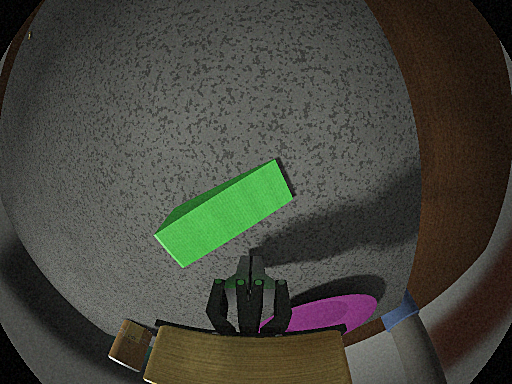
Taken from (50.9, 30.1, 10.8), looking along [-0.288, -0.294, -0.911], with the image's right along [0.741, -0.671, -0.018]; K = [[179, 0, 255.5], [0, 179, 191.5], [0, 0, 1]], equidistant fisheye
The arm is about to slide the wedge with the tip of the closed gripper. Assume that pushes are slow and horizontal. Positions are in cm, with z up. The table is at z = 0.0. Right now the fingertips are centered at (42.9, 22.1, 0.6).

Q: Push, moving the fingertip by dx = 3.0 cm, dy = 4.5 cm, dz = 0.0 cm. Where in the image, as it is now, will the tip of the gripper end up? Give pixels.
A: (239, 210)

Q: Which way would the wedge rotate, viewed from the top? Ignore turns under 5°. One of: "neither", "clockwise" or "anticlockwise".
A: anticlockwise
